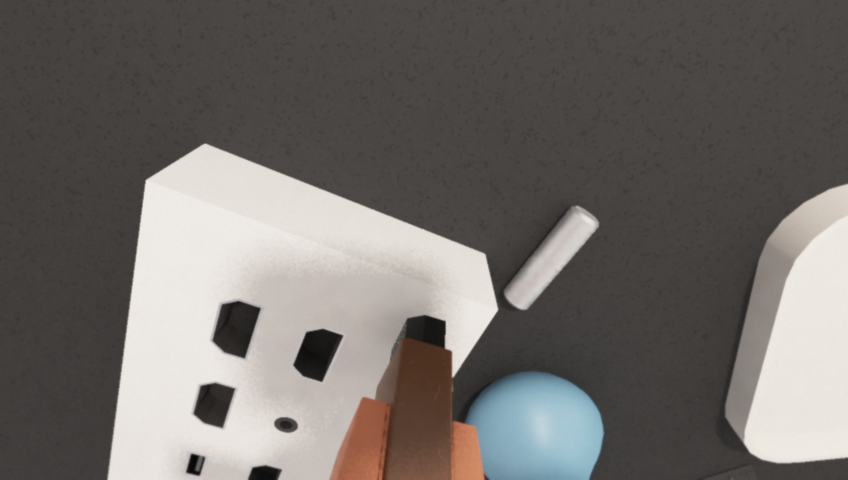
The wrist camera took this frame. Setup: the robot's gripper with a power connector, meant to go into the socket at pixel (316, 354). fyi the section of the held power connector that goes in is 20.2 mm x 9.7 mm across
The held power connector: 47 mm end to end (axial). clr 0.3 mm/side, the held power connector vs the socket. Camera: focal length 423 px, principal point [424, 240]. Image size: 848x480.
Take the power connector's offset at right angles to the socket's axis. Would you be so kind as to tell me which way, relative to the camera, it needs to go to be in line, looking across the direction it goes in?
Away from the camera

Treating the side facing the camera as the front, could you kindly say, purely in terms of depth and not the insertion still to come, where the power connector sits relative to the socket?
In front of it

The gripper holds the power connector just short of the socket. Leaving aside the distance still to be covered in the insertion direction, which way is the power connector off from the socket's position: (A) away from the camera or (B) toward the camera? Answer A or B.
B

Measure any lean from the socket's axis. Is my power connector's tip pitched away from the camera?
No.

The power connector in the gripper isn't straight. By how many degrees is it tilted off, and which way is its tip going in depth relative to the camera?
9°, tip toward the camera

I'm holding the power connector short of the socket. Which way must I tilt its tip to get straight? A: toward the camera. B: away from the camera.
B

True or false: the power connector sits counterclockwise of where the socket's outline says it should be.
True.

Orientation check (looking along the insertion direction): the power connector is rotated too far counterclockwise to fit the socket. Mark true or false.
True

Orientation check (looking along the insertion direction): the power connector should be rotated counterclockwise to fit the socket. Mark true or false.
False

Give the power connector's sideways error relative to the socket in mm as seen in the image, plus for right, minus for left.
+26.8 mm

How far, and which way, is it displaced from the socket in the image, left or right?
26.8 mm right

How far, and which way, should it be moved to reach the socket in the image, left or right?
26.8 mm left
